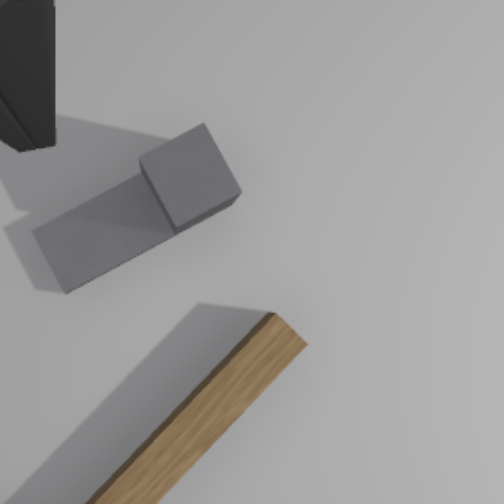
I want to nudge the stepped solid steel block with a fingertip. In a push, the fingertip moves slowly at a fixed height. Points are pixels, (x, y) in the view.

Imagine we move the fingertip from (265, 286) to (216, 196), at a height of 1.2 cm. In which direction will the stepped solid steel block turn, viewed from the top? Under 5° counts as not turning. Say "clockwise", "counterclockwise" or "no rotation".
counterclockwise
